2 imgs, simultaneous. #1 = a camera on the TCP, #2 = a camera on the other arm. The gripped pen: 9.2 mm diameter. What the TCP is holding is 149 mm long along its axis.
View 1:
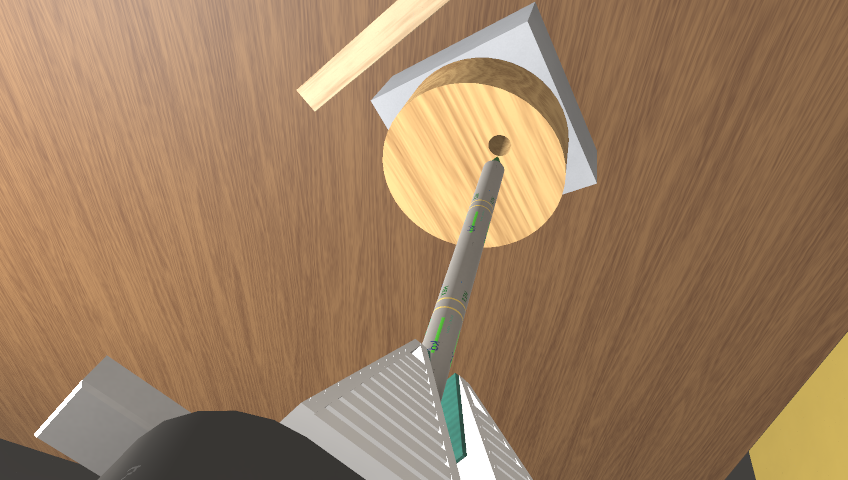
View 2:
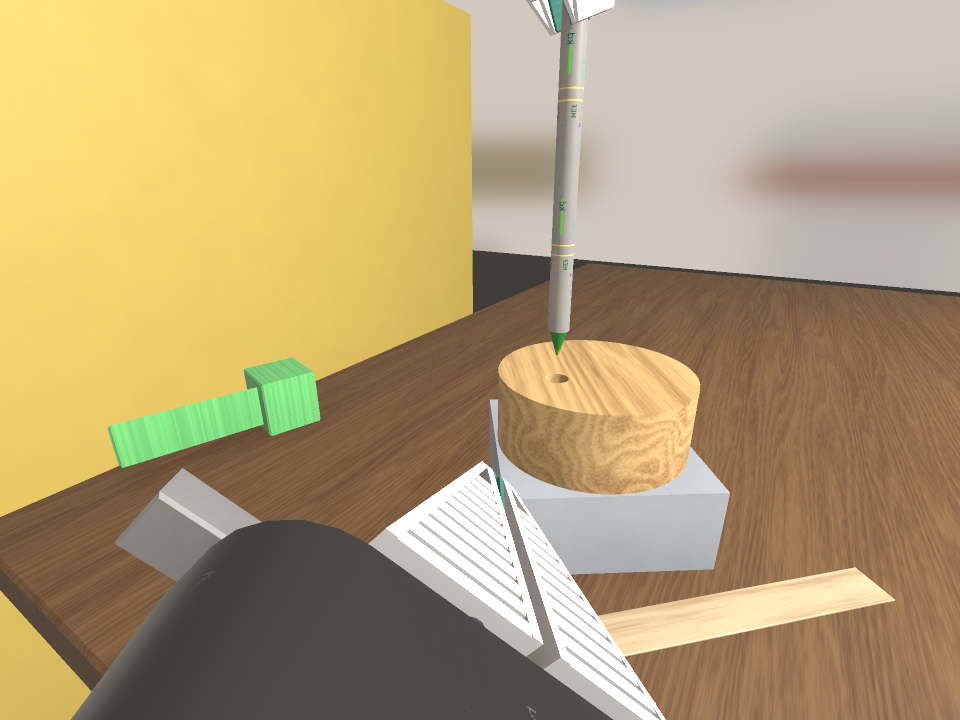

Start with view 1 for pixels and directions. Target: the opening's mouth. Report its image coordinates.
(499, 145)
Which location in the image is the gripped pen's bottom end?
(497, 157)
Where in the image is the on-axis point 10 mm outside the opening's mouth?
(496, 155)
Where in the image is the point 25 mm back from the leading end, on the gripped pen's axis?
(488, 185)
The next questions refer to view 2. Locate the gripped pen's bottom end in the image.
(557, 354)
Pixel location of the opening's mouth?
(556, 378)
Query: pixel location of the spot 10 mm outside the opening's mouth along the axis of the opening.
(557, 357)
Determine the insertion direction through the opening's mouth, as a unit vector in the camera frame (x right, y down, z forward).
[0.00, 0.93, 0.36]
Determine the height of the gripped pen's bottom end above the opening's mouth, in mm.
10.9
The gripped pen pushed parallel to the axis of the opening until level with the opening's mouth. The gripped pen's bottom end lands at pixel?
(555, 377)
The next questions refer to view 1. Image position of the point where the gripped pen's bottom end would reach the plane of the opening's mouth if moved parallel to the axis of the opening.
(500, 146)
